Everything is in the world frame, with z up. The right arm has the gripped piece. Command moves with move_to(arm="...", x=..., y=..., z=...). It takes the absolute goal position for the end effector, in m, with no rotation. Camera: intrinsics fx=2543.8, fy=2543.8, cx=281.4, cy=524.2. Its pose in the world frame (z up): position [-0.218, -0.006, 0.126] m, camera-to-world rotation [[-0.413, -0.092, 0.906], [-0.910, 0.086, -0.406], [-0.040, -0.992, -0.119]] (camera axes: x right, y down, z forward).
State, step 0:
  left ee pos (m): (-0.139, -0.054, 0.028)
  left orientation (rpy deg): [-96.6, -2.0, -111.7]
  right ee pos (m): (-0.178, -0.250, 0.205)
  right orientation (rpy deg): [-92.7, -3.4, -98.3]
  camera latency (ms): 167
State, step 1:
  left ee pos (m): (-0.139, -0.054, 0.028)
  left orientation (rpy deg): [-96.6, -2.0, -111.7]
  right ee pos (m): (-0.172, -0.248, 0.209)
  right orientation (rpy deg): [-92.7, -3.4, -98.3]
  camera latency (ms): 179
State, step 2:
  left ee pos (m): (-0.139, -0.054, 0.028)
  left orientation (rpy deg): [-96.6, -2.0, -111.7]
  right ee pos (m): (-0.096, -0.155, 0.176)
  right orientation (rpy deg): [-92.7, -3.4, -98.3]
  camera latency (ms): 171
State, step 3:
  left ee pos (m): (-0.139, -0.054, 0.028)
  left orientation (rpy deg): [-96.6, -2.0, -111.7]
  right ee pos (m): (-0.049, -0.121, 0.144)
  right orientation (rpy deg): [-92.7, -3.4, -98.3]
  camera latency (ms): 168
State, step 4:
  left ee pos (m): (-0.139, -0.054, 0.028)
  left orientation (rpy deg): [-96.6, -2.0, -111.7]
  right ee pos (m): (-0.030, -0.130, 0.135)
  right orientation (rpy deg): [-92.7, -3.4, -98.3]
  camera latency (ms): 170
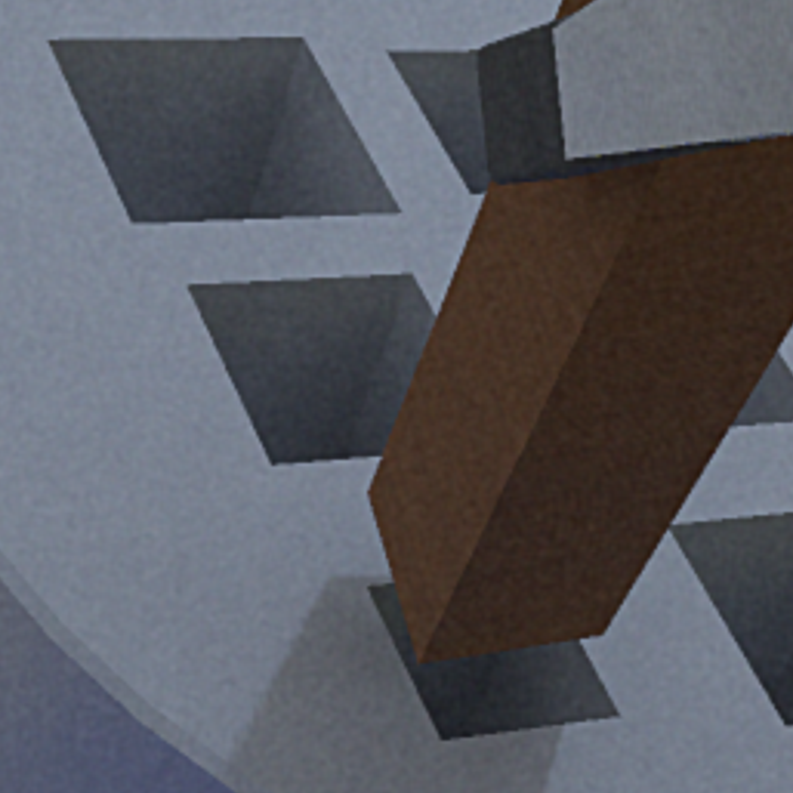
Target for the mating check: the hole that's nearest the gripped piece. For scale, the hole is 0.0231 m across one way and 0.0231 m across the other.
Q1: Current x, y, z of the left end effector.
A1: (-0.139, -0.054, 0.028)
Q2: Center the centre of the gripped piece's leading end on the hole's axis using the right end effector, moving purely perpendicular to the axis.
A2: move_to(arm="right", x=-0.033, y=-0.133, z=0.132)
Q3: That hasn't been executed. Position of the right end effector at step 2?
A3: (-0.096, -0.155, 0.176)
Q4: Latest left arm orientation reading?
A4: [-96.6, -2.0, -111.7]
